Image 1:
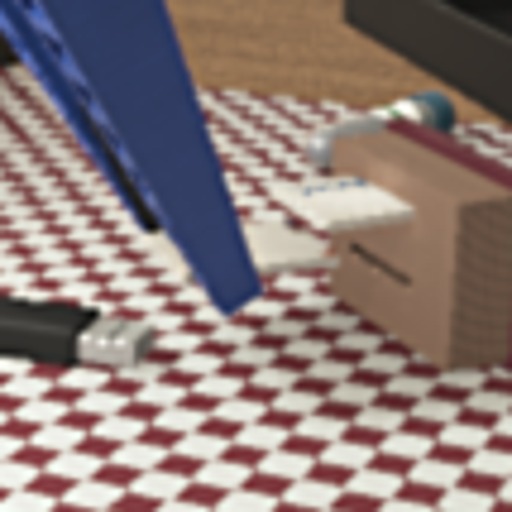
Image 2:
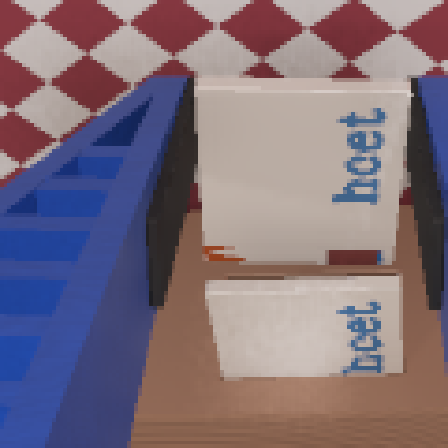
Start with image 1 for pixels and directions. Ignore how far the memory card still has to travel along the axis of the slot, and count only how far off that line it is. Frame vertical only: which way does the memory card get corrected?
Toward the bottom

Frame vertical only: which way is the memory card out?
Toward the top

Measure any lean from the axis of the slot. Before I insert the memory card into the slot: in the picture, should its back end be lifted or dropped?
Dropped

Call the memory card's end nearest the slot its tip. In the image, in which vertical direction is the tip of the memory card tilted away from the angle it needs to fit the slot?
Down

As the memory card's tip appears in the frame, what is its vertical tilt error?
Tip tilted down

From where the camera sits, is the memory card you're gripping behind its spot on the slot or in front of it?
In front

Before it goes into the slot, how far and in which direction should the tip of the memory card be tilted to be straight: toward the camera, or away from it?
4° away from the camera

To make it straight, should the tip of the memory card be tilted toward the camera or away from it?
The tip should be tilted 4° away from the camera.

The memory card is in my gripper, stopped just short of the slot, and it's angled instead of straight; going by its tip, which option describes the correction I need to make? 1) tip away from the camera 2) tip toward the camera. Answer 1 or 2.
1
